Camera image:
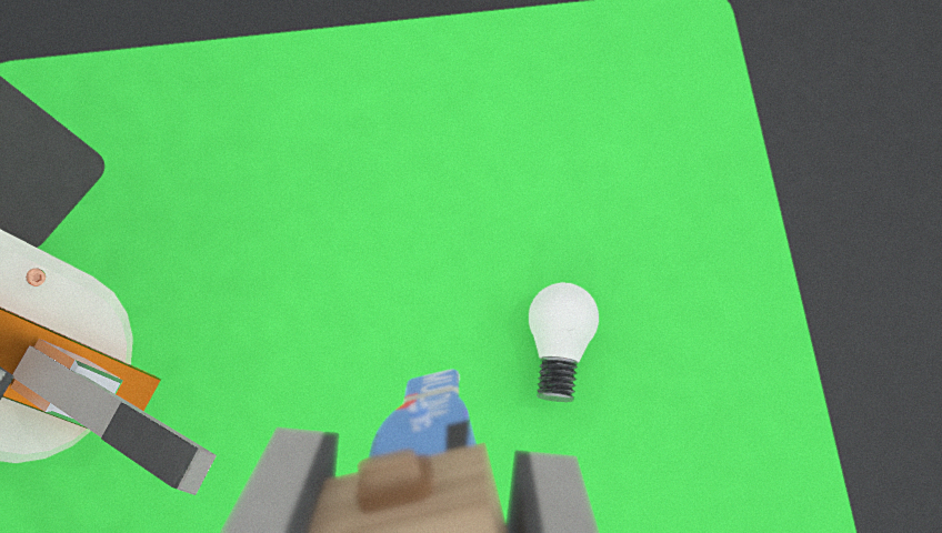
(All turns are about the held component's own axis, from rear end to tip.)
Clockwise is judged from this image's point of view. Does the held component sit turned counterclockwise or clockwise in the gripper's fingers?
counterclockwise
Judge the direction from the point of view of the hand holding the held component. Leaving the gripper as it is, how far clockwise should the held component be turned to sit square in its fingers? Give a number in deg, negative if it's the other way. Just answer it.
20
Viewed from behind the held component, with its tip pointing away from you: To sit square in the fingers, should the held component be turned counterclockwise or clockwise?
clockwise
